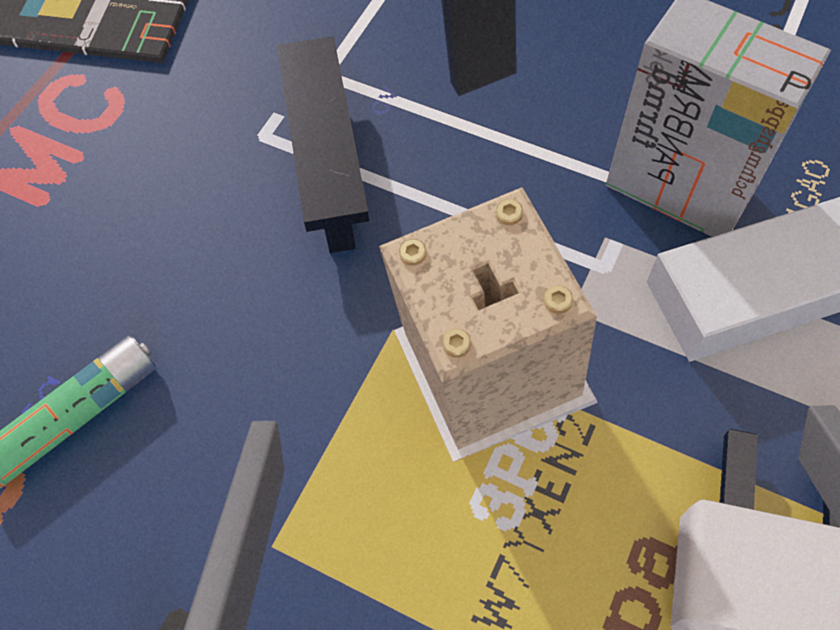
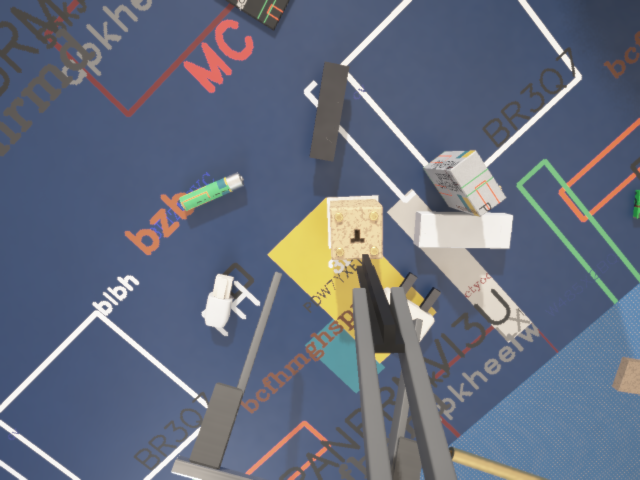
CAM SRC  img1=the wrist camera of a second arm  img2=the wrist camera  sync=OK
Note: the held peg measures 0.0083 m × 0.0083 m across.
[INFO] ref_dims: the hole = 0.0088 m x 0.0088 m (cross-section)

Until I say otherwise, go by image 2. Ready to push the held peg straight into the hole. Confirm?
Yes. It's lined up and straight, so guide it straight in.
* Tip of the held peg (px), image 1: (474, 63)
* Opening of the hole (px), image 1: (489, 283)
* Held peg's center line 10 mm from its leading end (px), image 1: (470, 5)
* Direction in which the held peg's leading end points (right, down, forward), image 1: [0.11, 0.44, 0.89]
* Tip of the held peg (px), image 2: (365, 262)
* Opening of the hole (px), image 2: (357, 236)
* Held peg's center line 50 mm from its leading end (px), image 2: (376, 296)
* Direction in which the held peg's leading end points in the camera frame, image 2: [0.03, -0.19, 0.98]
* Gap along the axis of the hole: 62.1 mm
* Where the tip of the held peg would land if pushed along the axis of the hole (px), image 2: (357, 236)
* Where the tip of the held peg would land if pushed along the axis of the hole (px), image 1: (490, 283)
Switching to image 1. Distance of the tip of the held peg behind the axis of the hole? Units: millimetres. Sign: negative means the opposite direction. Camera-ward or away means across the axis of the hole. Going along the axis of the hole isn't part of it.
-0.1
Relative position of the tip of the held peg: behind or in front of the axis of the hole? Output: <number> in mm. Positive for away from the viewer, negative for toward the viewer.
-0.1
